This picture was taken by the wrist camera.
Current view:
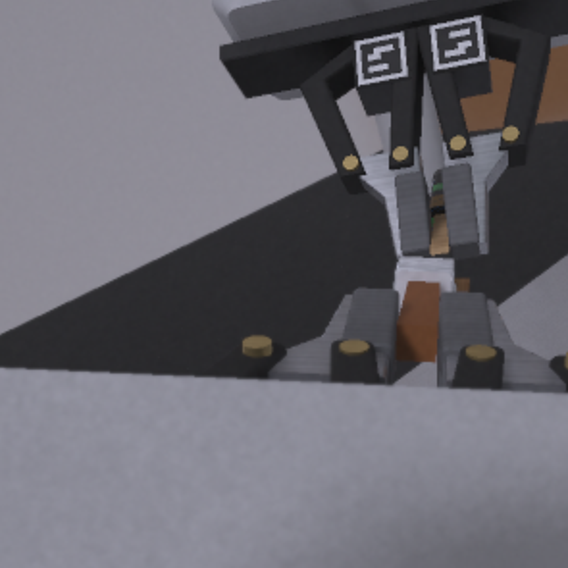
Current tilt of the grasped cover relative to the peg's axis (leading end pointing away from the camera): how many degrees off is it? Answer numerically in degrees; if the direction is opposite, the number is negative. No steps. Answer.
11

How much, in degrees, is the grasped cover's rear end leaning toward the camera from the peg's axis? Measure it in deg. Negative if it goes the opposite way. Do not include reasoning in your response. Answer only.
11

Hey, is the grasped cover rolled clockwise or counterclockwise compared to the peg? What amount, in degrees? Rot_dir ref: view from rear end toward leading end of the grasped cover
clockwise, 12°

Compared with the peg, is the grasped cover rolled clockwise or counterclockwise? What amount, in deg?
clockwise, 12°

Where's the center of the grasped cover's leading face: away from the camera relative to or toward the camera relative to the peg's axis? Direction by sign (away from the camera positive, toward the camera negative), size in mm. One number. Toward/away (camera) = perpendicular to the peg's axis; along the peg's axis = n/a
0.4

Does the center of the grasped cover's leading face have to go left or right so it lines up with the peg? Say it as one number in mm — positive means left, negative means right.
-2.8
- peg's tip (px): (439, 250)
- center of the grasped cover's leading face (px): (425, 278)
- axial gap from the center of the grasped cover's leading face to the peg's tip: 21.4 mm
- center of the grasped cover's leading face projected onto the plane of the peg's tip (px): (429, 250)
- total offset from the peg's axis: 2.8 mm
